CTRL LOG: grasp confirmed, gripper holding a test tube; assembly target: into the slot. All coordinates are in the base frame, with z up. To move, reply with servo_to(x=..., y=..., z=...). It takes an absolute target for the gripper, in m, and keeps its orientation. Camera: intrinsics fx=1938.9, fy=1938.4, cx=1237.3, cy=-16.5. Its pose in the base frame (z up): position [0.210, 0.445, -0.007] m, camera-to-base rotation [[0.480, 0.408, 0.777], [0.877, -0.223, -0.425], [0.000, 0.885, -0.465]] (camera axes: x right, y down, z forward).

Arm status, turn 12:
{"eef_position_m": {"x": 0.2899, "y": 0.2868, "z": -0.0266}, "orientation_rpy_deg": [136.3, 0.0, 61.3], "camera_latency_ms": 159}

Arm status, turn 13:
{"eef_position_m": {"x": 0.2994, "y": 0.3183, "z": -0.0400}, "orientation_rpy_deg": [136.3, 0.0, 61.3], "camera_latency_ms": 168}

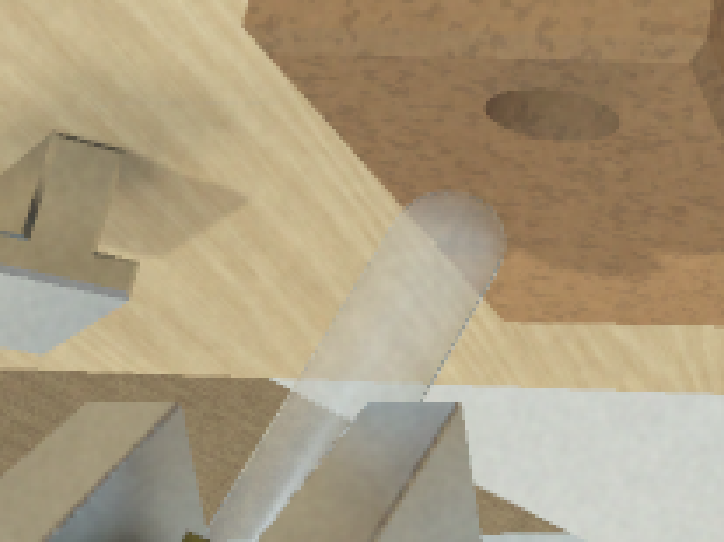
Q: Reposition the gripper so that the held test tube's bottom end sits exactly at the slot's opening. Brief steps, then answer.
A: Now at {"x": 0.2994, "y": 0.3183, "z": -0.0400}
Move by {"x": -0.0008, "y": 0.0078, "z": -0.0047}
x: 0.2994 - 0.0008 = 0.2986
y: 0.3183 + 0.0078 = 0.3261
z: -0.0400 - 0.0047 = -0.0447
Answer: servo_to(x=0.2986, y=0.3261, z=-0.0447)
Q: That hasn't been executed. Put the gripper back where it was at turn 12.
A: servo_to(x=0.2899, y=0.2868, z=-0.0266)
